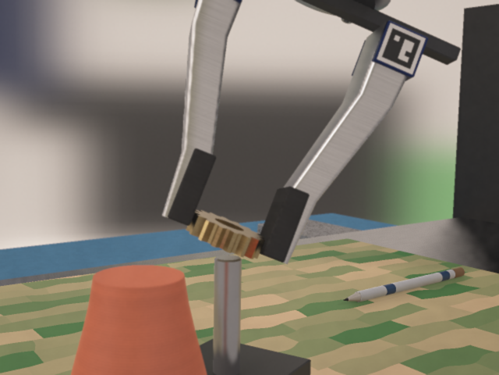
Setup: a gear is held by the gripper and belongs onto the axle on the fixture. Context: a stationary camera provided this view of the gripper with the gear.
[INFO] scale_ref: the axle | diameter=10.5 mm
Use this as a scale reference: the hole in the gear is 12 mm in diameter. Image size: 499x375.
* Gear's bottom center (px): (222, 243)
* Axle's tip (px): (228, 257)
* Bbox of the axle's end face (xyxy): [216, 254, 239, 260]
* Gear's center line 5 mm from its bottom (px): (226, 230)
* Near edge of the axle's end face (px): (228, 260)
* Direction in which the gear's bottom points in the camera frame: [-0.38, 0.92, 0.07]
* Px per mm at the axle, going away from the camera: 0.6
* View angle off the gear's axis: 81°
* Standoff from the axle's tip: 6 mm
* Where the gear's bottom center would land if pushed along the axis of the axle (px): (221, 257)
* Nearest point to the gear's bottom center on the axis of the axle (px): (228, 243)
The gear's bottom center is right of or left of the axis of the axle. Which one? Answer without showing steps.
Left
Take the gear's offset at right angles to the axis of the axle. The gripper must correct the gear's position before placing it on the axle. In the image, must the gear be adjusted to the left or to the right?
To the right
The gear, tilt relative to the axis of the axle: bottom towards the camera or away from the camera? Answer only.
Towards
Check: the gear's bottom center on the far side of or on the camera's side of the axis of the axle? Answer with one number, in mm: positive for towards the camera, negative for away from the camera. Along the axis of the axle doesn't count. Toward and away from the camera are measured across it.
0
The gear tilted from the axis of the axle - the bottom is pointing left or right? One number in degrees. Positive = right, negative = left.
-21
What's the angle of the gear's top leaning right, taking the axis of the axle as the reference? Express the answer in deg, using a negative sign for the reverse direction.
21
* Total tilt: 21°
